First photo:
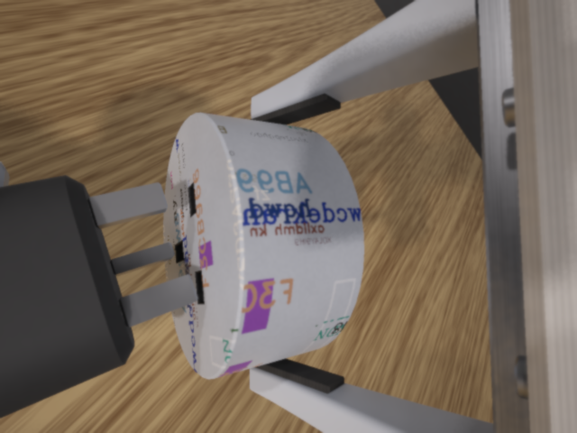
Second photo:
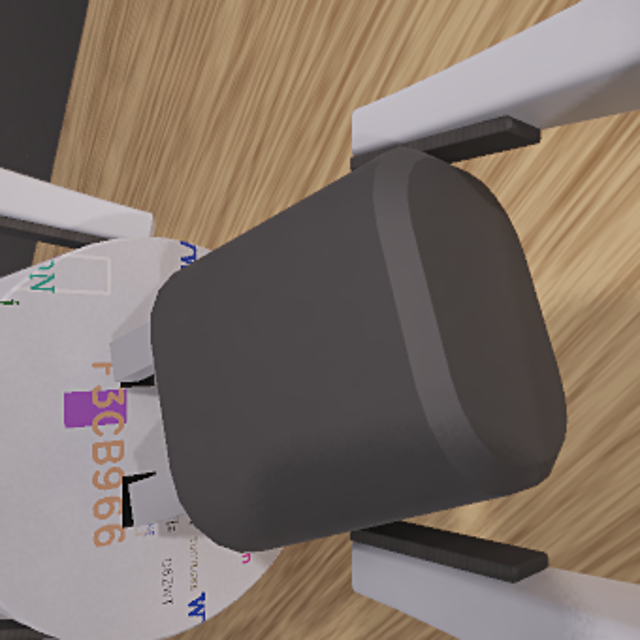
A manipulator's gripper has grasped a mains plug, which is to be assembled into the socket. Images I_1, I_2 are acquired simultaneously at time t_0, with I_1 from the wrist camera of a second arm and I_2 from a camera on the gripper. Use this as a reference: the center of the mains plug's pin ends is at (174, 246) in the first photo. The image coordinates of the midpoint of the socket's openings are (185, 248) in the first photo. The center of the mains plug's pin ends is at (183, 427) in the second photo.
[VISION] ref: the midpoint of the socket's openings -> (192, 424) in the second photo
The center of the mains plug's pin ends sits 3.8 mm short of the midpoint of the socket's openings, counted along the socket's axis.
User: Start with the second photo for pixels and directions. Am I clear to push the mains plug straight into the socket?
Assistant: No. Swing the mains plug's tail end 14° down in the image and 6° closer to the camera, pivoting on its tip. Move the mains plug 4 mm farther from the camera. Then push it straight in.
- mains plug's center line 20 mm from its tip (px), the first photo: (87, 273)
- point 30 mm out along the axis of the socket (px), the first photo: (51, 257)
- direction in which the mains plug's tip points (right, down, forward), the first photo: [0.85, -0.27, 0.45]
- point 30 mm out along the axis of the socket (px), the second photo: (302, 424)
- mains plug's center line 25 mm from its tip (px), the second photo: (289, 386)
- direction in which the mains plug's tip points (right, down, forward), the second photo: [-0.80, 0.33, 0.50]
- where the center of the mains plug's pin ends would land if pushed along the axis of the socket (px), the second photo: (171, 427)
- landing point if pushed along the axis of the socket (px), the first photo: (189, 245)
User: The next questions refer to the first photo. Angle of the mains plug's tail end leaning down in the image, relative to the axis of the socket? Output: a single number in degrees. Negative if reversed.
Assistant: 14
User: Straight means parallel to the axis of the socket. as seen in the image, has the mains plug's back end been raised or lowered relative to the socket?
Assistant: it's been lowered.
